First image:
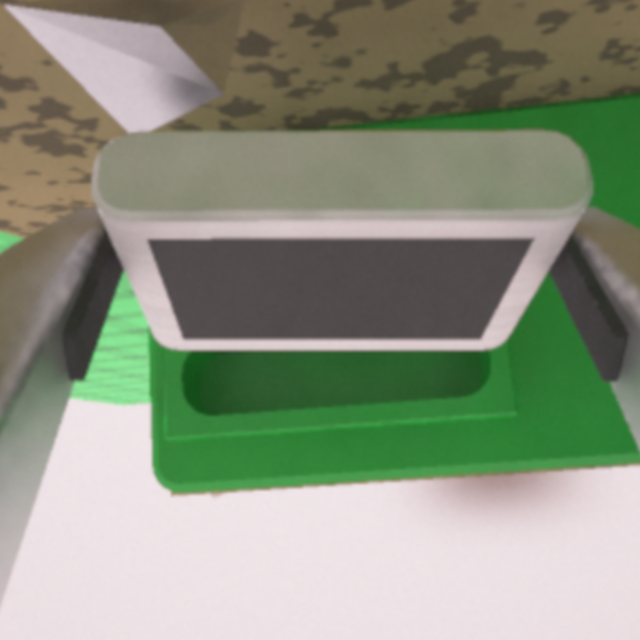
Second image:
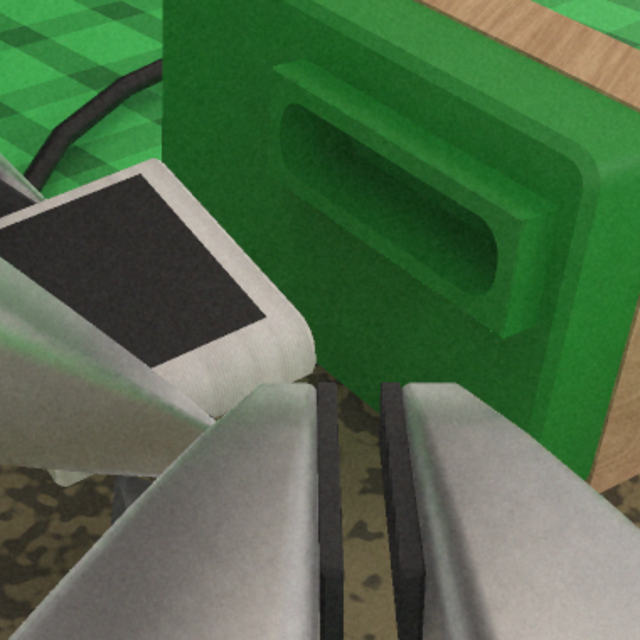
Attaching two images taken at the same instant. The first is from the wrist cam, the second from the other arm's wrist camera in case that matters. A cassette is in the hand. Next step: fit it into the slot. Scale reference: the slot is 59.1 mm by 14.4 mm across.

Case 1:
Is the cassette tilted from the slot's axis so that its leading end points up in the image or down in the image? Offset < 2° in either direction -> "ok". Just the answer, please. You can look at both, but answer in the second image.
up
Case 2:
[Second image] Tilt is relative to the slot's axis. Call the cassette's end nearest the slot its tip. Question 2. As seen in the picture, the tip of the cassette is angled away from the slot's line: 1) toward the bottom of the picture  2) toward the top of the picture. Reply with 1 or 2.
2
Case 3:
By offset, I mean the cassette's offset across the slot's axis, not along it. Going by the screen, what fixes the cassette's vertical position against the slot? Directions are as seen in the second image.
Bring it higher
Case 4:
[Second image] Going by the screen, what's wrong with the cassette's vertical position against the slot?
It's low
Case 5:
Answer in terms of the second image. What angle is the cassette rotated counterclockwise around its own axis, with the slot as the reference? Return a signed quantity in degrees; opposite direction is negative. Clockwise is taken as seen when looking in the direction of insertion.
-3
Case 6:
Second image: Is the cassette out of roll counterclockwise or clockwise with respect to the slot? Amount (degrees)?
3° clockwise
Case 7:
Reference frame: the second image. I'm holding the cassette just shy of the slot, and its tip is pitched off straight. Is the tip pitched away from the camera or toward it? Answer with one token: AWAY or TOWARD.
TOWARD
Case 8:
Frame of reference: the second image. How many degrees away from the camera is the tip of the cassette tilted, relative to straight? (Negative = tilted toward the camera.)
-12°
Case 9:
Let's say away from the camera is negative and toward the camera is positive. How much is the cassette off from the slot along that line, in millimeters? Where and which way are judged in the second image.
-4.5 mm
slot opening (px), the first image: (333, 368)
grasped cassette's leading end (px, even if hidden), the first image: (329, 315)
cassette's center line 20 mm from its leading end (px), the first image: (333, 260)
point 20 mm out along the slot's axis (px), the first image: (324, 355)
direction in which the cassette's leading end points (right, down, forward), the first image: [0.02, 0.44, 0.90]
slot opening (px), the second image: (379, 194)
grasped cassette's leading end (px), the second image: (230, 257)
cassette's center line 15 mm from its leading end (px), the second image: (150, 292)
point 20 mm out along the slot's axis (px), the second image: (287, 222)
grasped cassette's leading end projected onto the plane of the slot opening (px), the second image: (369, 214)
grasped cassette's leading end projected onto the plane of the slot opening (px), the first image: (341, 342)
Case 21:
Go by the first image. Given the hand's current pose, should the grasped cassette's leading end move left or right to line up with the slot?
left
